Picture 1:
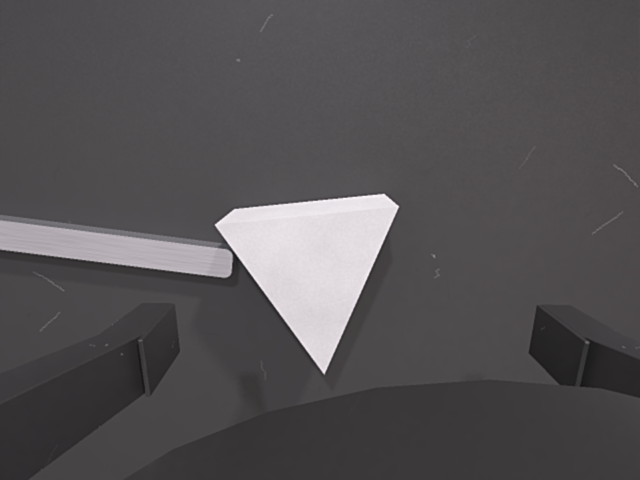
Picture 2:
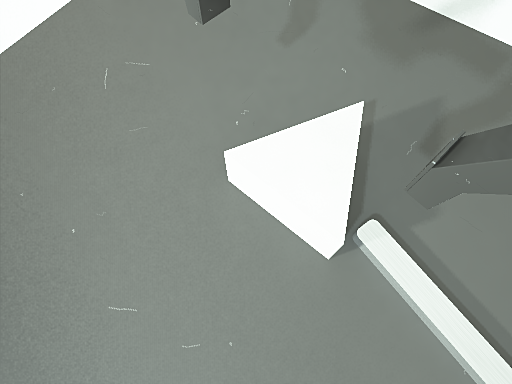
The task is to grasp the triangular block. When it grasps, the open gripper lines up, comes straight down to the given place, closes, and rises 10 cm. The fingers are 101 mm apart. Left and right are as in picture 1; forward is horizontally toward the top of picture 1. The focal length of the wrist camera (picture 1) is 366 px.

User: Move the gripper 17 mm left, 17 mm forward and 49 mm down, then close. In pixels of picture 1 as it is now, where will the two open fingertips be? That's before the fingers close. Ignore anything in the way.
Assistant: [178, 228] and [429, 229]

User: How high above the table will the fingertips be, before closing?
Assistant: 20 mm

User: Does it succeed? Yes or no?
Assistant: Yes
